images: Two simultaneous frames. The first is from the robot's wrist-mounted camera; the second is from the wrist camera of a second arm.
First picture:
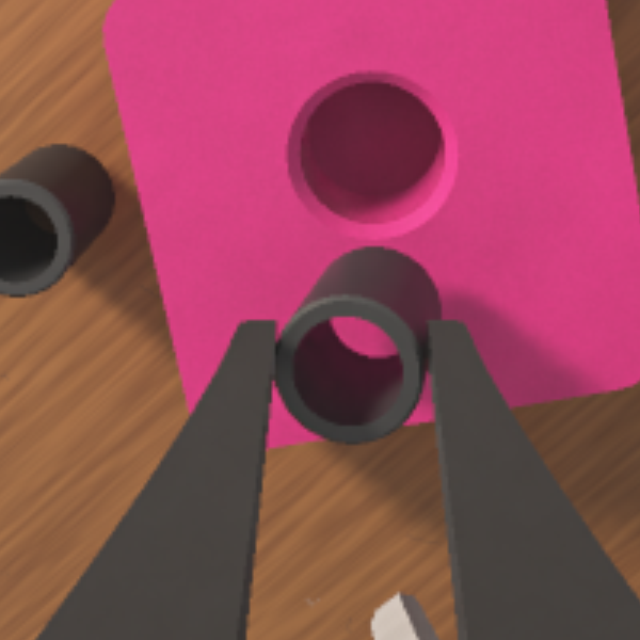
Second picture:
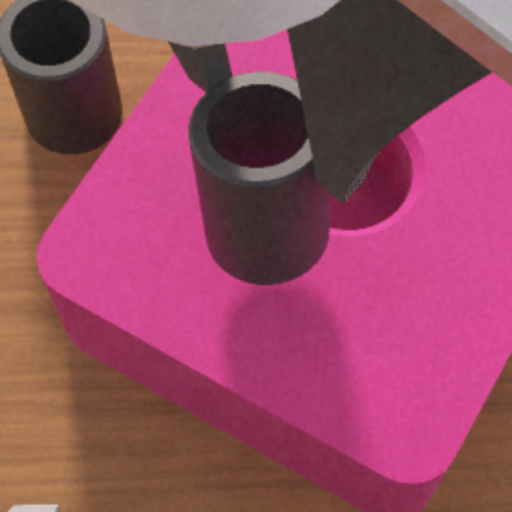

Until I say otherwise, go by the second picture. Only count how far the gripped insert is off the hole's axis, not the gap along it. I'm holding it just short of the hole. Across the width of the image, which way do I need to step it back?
To the right.
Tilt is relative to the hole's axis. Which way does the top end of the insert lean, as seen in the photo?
Left
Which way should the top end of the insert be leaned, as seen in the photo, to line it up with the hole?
Right
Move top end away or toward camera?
toward
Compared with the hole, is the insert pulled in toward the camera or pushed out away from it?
Pulled in
